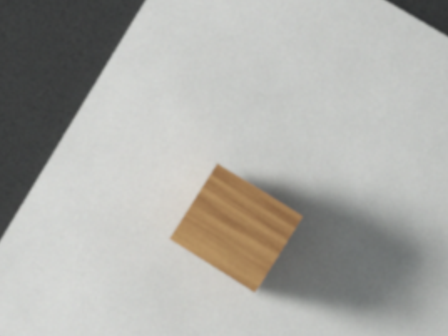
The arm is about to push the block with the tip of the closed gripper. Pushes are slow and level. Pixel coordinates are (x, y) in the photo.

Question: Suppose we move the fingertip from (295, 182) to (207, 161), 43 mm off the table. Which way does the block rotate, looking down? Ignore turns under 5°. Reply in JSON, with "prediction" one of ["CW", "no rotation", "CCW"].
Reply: {"prediction": "CCW"}
